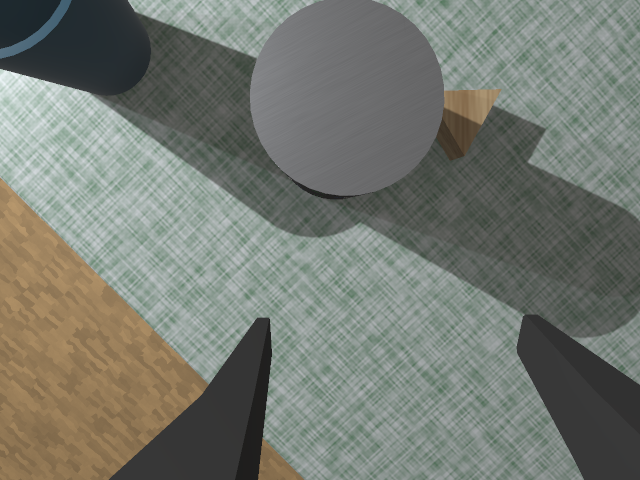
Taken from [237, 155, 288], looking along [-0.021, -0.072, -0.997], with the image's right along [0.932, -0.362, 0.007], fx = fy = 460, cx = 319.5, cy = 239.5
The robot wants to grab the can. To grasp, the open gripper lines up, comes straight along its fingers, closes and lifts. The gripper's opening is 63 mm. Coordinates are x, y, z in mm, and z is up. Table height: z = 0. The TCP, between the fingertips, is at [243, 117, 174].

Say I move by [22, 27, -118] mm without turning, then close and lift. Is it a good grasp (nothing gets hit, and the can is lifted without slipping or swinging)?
No.

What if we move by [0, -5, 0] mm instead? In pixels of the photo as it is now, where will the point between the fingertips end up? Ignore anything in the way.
[402, 352]

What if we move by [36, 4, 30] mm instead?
[594, 291]

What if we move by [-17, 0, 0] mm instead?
[332, 357]

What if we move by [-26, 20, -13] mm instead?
[273, 288]

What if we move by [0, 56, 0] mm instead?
[314, 123]

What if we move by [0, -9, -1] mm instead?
[407, 364]
